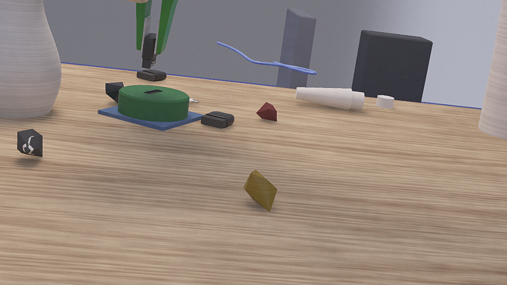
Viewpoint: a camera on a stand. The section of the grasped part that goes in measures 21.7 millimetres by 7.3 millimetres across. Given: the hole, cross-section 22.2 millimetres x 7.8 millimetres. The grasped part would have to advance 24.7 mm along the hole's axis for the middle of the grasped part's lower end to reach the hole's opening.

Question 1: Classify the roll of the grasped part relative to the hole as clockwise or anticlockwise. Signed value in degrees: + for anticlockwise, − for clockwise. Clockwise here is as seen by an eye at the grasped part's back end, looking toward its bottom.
21

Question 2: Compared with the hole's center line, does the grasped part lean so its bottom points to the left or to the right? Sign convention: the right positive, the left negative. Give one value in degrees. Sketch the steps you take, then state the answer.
Bottom at (148, 65)
20 mm back along its center line: (151, 43)
If it were straight, that would be at (150, 43)
The difference has a component of 0.8 px to the right
At about 1.15 px/mm, that's 0.8 / 1.15 = 0.7 mm
Its back end leans asin(0.7 / 20) = 2° that way, so its bottom points to the left
Answer: -2

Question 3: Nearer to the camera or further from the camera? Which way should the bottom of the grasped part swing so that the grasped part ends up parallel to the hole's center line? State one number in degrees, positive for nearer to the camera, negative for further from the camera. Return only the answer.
6

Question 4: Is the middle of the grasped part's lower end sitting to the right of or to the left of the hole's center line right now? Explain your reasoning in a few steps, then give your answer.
Bottom at (148, 65), hole at (153, 91)
Gap along the axis ≈ 24.7 mm
Pushed straight in, it lands at (146, 92)
Its miss has a component of 7.1 px to the left
Scale that way ≈ 1.12 px/mm
Offset = 7.1 / 1.12 = 6.3 mm
Answer: left
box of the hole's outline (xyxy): [142, 89, 163, 94]
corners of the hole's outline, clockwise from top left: (142, 92), (156, 89), (163, 91), (149, 94)
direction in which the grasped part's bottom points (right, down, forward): [-0.18, 0.92, 0.36]
